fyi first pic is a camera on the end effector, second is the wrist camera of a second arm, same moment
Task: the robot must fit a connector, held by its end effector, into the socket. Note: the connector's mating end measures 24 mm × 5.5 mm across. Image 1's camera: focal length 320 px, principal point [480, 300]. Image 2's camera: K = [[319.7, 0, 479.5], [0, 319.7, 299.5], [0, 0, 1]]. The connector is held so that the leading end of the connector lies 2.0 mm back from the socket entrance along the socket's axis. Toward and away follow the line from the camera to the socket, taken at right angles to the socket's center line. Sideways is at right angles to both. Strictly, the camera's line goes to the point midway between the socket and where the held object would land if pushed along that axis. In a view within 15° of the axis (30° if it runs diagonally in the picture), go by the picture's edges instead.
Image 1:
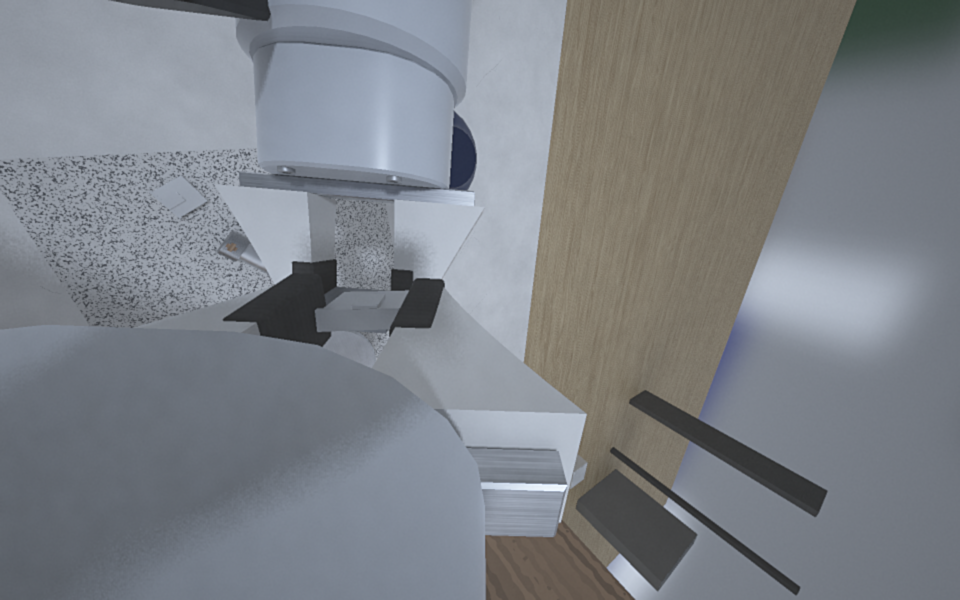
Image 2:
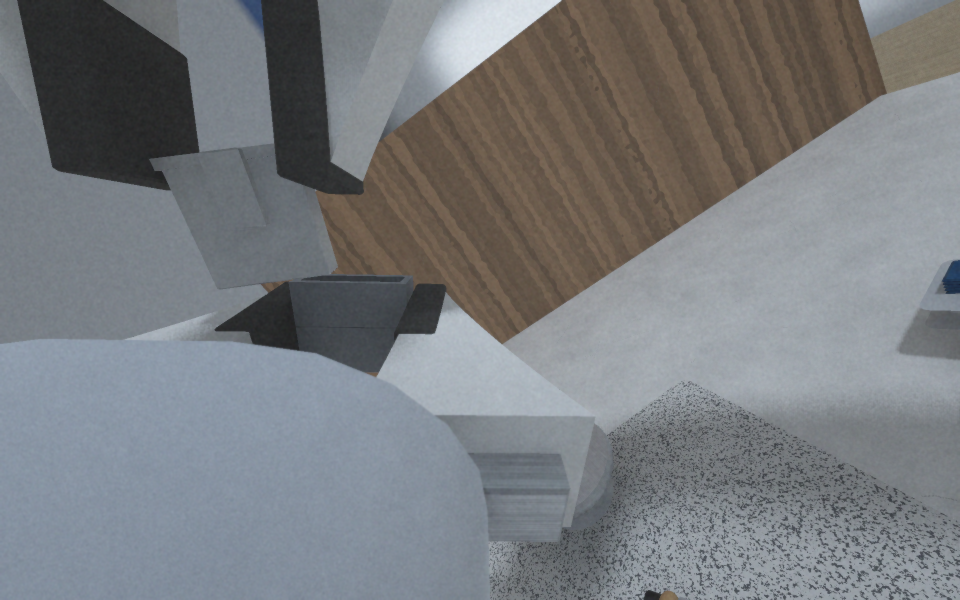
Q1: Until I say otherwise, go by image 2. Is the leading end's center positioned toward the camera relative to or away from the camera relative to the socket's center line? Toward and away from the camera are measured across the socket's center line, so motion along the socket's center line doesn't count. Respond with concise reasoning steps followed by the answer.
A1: Image 2: leading end at [280, 278], socket at [354, 278]
Image 1: leading end at [380, 298], socket at [347, 319]
Let g be the gap along the axis, d the offset away from image 2's camera, and s the offset to the right in image 2
s ≈ -15.5 mm
In image 2 it looks 1.0 mm out along the axis: 0.98 g + 0.22 d + 0.02 s = 1.0
In image 1 it looks 2.4 mm across the axis (down is positive): 0.94 d - 0.35 s = 2.4
Solving: g = 2.1 mm, d = -3.2 mm
Final answer: Toward

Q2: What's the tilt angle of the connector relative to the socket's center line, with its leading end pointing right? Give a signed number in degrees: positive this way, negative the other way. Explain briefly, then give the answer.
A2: Leading end at [280, 278]
20 mm back along its center line: [243, 182]
If it were straight, that would be at [264, 181]
The difference has a component of 20.3 px left
At about 6.05 px/mm, that's 20.3 / 6.05 = 3.4 mm
Its rear end leans asin(3.4 / 20) = 10° that way, so its leading end points right
Final answer: 10

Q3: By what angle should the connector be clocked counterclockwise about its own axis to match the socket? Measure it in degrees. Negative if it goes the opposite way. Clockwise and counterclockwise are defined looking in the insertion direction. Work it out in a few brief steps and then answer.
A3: Across its leading end, its midline runs from [225, 286] to [335, 271]
Matched to the socket, that would run from [227, 284] to [333, 272]
So it's rolled about 4° counterclockwise
Final answer: -4

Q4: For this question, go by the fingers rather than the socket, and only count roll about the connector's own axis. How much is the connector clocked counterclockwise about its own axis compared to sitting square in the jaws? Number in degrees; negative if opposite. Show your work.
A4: Across its leading end, its midline runs from [225, 286] to [335, 271]
Square in the fingers, that would run from [226, 285] to [334, 271]
So it's rolled about 2° counterclockwise
Final answer: 2

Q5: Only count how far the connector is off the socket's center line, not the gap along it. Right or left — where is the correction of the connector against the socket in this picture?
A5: Right

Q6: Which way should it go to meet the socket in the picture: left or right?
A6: Right

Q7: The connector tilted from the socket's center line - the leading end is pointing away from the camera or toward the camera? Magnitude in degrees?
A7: Away, 1°
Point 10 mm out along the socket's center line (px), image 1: [336, 330]
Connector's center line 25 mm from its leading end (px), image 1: [366, 319]
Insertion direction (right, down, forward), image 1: [0.00, -0.31, 0.95]
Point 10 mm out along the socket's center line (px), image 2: [350, 238]
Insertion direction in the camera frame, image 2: [-0.02, 0.96, 0.29]
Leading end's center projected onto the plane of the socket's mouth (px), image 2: [281, 287]
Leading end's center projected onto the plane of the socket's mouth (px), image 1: [381, 296]

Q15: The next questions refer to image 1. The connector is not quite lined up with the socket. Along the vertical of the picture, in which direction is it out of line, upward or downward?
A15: Upward

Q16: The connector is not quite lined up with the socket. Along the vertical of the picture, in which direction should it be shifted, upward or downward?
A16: Downward
